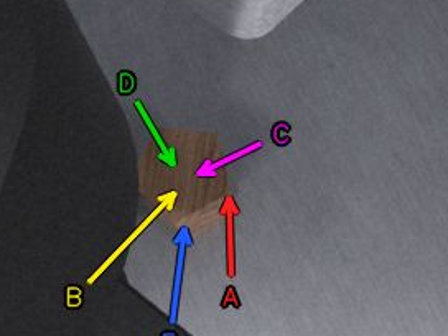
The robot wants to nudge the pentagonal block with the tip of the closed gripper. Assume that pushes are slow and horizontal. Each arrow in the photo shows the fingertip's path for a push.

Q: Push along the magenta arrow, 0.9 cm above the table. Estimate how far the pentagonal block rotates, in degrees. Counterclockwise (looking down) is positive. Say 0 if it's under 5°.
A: 33

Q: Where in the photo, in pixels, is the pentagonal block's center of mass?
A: (186, 185)

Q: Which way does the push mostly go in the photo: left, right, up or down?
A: left
